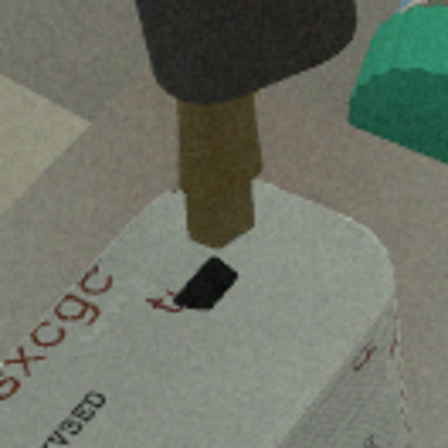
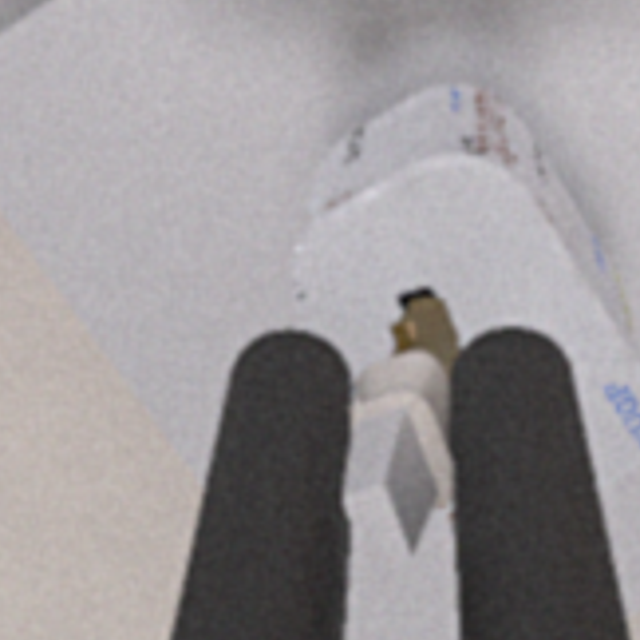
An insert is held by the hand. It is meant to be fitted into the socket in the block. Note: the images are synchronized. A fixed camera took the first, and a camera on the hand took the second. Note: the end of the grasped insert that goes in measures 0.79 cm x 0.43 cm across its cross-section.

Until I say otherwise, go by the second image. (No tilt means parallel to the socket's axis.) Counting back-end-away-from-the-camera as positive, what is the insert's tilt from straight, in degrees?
-6 degrees

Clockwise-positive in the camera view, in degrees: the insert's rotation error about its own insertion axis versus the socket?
11°

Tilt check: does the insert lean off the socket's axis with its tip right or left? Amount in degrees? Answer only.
Right, 5°

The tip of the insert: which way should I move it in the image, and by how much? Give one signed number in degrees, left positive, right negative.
5°

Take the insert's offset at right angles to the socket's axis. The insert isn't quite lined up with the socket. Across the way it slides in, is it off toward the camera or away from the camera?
toward

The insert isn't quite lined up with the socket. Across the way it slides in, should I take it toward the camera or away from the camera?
away
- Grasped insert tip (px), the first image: [224, 230]
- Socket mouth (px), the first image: [208, 286]
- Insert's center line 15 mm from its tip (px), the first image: [217, 127]
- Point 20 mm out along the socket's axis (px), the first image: [184, 168]
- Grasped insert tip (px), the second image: [436, 324]
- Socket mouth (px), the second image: [427, 313]
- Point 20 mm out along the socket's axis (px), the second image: [424, 383]
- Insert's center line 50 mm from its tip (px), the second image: [387, 492]
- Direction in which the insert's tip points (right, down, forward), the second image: [0.13, -0.17, 0.98]
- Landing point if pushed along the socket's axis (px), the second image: [437, 293]
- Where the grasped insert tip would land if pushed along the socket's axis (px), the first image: [234, 284]
